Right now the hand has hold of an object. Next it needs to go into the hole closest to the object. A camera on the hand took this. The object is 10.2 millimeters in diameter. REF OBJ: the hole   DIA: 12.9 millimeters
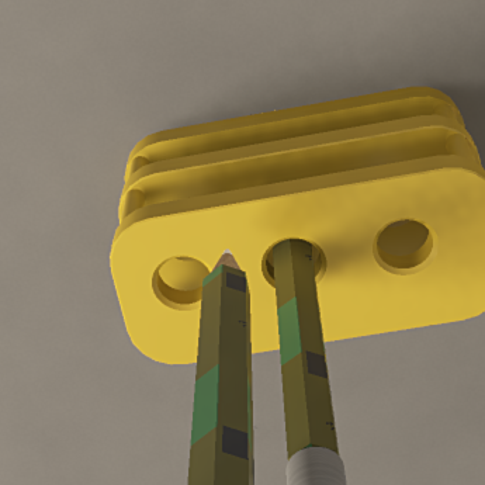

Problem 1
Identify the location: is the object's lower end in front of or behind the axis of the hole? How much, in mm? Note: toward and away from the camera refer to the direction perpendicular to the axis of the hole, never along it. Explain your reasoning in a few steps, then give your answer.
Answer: Leading end at (227, 251), hole at (184, 283)
Gap along the axis ≈ 8.4 mm
Pushed straight in, it lands at (227, 232)
Its miss has a component of 51.7 px toward the viewer
Scale that way ≈ 3.78 px/mm
Offset = 51.7 / 3.78 = 13.7 mm
Answer: 13.7 mm in front

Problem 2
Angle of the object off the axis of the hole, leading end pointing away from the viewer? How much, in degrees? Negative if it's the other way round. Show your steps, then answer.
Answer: Leading end at (227, 251)
50 mm back along its center line: (224, 352)
If it were straight, that would be at (227, 386)
The difference has a component of 32.5 px toward the viewer
At about 4.58 px/mm, that's 32.5 / 4.58 = 7.1 mm
Its rear end leans asin(7.1 / 50) = 8° that way, so its leading end points away from the viewer
Answer: 8

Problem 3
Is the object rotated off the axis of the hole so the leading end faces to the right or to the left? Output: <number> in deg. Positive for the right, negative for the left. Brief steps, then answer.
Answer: Leading end at (227, 251)
50 mm back along its center line: (224, 352)
If it were straight, that would be at (227, 386)
The difference has a component of 4.1 px to the left
At about 5.53 px/mm, that's 4.1 / 5.53 = 0.7 mm
Its rear end leans asin(0.7 / 50) = 1° that way, so its leading end points to the right
Answer: 1

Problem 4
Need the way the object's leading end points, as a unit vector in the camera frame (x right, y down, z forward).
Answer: [0.02, -0.30, 0.96]

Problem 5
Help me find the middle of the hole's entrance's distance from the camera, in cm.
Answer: 27.1 cm

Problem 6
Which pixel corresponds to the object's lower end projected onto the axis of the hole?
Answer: (182, 302)
